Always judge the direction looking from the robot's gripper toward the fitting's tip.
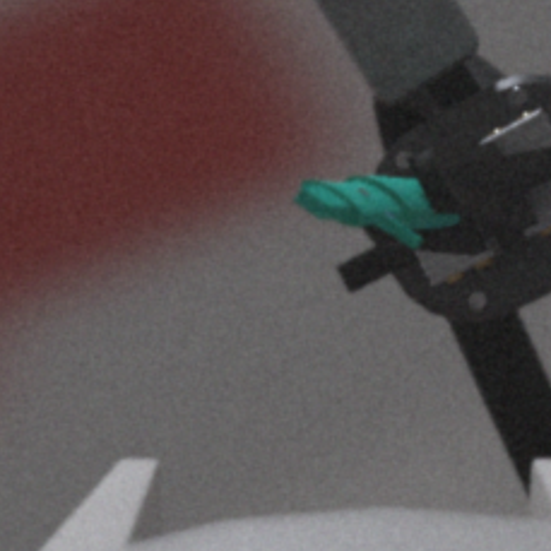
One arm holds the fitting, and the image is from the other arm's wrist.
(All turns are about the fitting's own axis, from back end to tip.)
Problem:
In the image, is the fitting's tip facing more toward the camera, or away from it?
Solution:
Toward
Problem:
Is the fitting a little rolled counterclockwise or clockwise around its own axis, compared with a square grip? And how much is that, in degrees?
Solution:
28.6 degrees clockwise
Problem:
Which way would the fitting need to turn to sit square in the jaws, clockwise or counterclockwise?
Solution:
Counterclockwise
